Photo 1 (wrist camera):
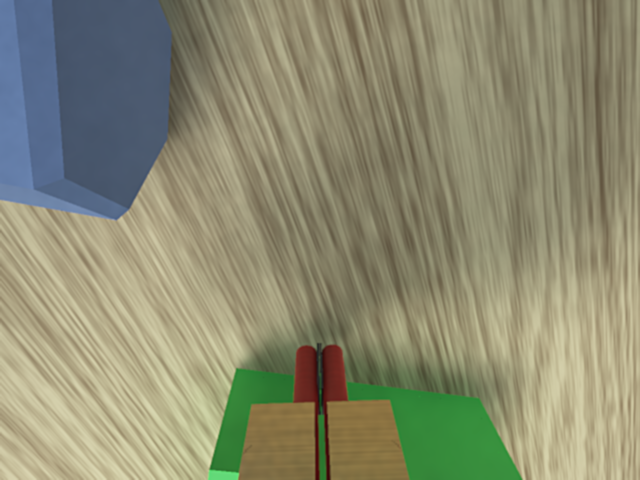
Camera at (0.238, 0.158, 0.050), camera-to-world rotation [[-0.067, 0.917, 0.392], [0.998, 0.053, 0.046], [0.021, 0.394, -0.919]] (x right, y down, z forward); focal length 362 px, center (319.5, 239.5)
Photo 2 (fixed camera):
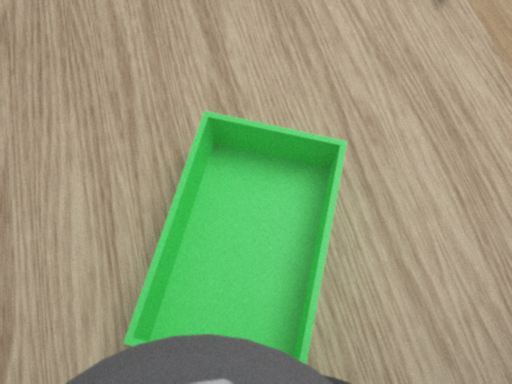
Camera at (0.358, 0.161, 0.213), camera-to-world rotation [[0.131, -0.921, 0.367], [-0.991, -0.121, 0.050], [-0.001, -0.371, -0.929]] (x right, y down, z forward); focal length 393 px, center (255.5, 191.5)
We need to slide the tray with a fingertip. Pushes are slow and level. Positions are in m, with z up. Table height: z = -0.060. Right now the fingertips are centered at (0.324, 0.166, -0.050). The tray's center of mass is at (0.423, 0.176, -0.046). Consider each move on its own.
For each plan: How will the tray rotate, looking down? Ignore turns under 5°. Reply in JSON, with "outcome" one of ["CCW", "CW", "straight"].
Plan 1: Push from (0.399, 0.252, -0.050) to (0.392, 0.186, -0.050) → {"outcome": "CCW"}
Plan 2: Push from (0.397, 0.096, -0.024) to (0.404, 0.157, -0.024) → {"outcome": "CW"}
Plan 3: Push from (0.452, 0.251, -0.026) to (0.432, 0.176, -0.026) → {"outcome": "CW"}
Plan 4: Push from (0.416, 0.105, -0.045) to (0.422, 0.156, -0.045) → {"outcome": "straight"}
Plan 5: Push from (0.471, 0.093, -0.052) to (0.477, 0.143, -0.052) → {"outcome": "CCW"}
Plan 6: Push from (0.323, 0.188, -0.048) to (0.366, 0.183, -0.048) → {"outcome": "straight"}
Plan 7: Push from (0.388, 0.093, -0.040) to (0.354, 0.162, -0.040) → {"outcome": "CW"}
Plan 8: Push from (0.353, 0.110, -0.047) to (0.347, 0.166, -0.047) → {"outcome": "CW"}
